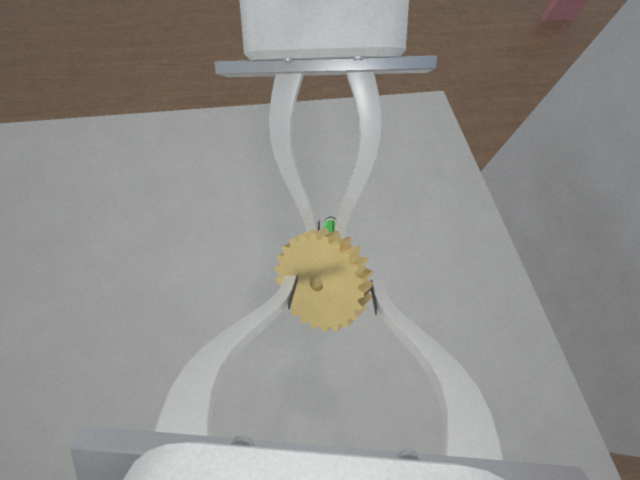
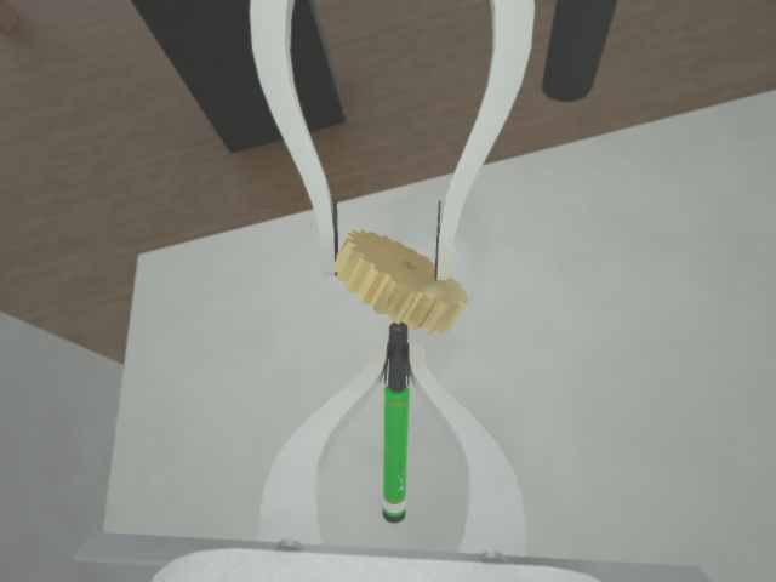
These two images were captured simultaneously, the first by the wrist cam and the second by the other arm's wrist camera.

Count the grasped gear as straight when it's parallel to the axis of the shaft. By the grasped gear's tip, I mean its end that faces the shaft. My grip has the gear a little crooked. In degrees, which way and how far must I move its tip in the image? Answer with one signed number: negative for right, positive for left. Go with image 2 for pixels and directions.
-27°
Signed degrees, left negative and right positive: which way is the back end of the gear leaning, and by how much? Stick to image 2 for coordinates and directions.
+27°
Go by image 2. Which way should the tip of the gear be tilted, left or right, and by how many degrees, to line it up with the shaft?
Right, 27 degrees
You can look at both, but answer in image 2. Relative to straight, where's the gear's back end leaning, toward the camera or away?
It's leaning toward the camera.
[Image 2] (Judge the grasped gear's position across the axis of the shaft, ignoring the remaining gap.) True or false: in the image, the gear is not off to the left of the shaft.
False
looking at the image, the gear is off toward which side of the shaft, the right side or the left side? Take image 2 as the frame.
the left side
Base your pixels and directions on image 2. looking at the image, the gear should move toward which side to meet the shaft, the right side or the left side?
the right side
